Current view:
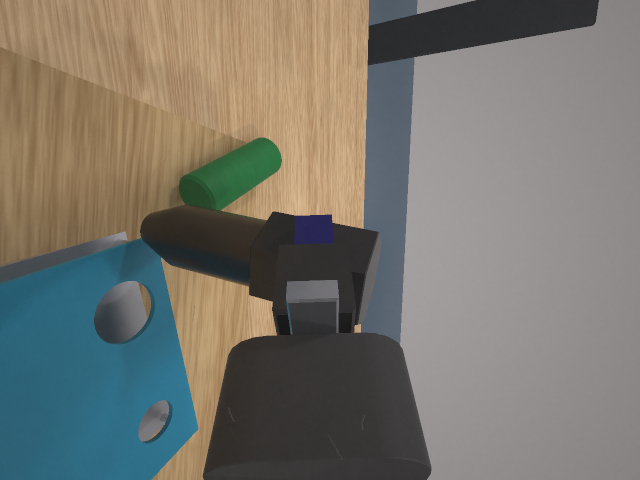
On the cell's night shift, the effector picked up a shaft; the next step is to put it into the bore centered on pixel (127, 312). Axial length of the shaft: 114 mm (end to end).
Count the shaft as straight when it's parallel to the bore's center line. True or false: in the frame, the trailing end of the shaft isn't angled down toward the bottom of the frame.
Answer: False
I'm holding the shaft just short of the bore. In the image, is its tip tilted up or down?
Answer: Up
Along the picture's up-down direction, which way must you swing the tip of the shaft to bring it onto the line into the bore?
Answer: Downward
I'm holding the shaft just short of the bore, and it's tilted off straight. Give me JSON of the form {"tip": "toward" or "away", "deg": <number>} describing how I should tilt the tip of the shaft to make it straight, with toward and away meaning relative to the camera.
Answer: {"tip": "away", "deg": 9.9}
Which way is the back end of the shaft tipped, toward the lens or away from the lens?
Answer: Away from the lens
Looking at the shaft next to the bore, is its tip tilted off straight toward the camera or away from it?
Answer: Its tip is tilted off toward the camera.
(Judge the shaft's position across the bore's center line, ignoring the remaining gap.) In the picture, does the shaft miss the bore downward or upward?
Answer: It misses upward in the picture.
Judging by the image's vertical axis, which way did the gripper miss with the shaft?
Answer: Up
